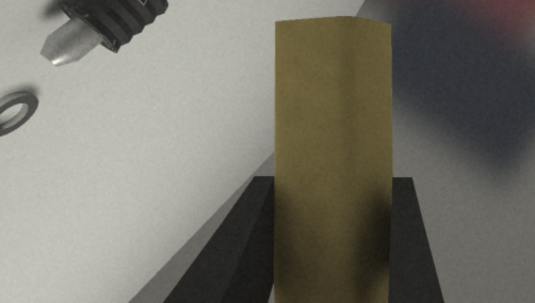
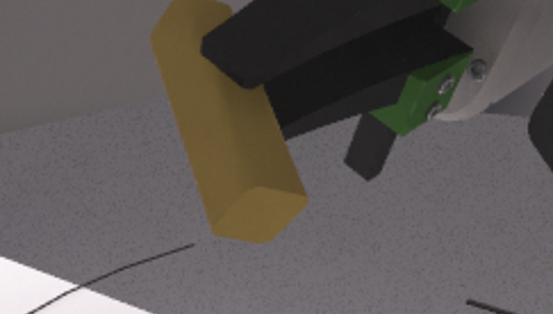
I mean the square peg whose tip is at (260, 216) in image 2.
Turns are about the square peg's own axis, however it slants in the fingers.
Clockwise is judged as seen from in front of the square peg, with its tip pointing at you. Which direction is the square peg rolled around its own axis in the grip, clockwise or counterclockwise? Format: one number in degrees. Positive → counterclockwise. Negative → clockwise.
-25

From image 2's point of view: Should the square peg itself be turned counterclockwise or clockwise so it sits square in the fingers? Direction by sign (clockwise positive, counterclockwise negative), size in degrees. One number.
-25

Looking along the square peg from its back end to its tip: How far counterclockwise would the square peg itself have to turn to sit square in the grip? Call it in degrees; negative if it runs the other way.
-25
